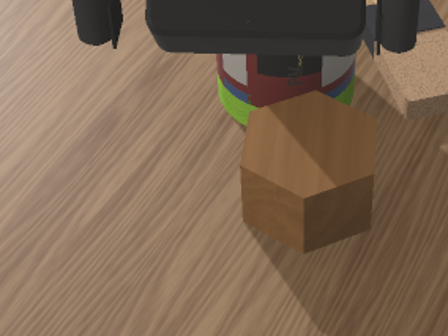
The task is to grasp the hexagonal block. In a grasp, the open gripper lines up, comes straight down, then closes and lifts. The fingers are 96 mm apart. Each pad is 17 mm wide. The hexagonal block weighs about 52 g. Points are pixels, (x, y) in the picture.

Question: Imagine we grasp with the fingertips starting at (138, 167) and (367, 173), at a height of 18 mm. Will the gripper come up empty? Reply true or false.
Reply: true
